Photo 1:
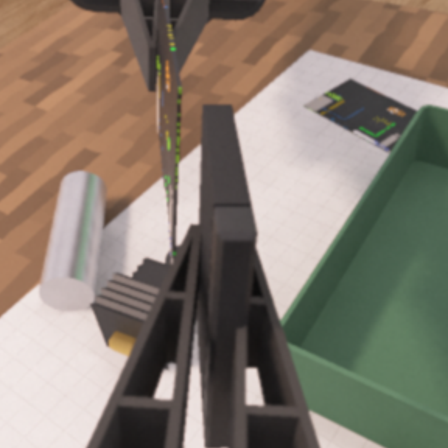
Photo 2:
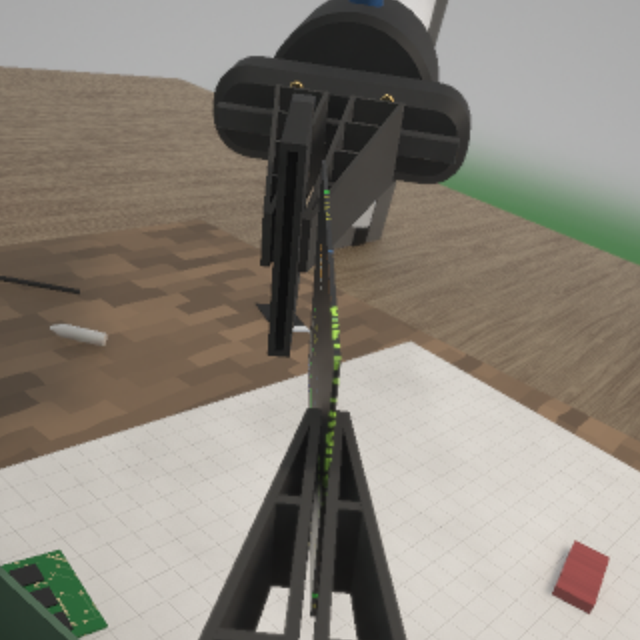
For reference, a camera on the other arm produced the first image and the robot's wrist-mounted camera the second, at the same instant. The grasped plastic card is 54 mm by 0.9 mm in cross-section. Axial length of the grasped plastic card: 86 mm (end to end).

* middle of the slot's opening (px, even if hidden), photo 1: (211, 219)
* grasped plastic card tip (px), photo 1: (176, 190)
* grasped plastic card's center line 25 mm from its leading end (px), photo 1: (169, 137)
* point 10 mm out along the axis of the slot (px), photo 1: (209, 195)
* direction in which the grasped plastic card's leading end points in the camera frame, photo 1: [0.13, 0.66, -0.74]
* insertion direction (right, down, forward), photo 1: [0.08, 0.64, -0.76]
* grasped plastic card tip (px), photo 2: (316, 269)
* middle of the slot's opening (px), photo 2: (285, 260)
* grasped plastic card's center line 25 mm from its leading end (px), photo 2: (317, 318)
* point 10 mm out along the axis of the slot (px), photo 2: (282, 278)
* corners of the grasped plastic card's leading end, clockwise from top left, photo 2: (321, 165), (325, 165), (311, 357), (308, 357)
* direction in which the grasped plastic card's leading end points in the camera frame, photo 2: [-0.03, -0.61, 0.79]
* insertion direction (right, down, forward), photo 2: [0.03, -0.62, 0.78]
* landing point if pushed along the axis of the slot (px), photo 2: (317, 254)
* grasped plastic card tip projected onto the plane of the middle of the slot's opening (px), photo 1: (177, 210)

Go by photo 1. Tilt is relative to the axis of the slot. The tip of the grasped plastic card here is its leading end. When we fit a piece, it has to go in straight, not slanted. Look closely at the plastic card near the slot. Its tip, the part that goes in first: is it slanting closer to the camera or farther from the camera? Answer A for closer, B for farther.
B

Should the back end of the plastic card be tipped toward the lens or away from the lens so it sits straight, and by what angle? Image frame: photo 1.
Away from the lens, 1.7°

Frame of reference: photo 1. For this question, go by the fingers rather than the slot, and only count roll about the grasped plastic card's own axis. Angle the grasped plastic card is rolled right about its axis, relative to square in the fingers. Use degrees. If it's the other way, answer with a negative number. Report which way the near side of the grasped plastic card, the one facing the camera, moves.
0.1

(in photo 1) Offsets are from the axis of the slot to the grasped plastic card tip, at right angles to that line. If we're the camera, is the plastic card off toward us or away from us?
toward us

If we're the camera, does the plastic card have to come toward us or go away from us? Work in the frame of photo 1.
away from us

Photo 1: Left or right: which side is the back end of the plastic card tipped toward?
Left

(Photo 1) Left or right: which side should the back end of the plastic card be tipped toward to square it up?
Right

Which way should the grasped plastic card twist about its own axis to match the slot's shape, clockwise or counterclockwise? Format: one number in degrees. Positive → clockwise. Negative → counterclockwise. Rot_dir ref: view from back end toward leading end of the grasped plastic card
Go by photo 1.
1.4

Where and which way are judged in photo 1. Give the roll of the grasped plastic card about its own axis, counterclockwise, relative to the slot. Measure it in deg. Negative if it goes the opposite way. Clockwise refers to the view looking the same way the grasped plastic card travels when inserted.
1.4

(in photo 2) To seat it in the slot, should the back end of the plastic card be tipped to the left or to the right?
left

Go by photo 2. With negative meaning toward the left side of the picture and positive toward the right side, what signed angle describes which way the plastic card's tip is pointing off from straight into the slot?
-3.2°
